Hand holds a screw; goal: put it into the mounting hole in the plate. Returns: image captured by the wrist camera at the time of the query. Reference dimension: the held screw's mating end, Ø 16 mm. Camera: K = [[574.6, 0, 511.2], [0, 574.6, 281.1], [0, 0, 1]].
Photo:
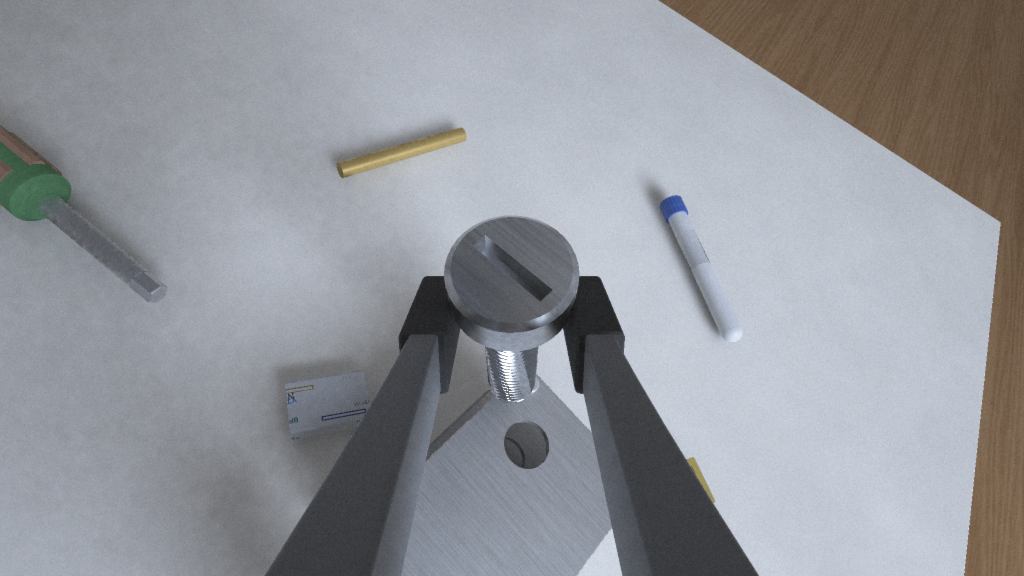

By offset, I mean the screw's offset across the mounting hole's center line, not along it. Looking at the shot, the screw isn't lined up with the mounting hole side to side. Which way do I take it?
Right
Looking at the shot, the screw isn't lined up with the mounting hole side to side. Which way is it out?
Left
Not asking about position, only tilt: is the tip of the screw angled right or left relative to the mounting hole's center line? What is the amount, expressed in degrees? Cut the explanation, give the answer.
18° right
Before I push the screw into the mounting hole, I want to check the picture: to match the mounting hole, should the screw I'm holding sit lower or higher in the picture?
lower
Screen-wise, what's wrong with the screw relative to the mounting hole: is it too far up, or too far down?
It's too far up on the screen.
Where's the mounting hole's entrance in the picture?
[526, 444]
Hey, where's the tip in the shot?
[511, 381]
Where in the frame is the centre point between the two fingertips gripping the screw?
[511, 301]
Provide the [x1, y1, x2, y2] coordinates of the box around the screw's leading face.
[490, 361, 533, 401]
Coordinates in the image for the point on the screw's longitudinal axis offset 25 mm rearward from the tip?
[511, 353]
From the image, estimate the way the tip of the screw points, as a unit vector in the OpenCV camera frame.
[0.00, 0.48, 0.87]
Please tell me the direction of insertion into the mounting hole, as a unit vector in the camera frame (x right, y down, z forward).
[-0.32, 0.46, 0.83]
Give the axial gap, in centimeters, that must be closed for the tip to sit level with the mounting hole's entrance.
0.8 cm
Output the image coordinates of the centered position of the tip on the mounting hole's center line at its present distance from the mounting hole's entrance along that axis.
[535, 438]
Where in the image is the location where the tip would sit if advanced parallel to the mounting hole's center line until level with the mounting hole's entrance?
[504, 388]
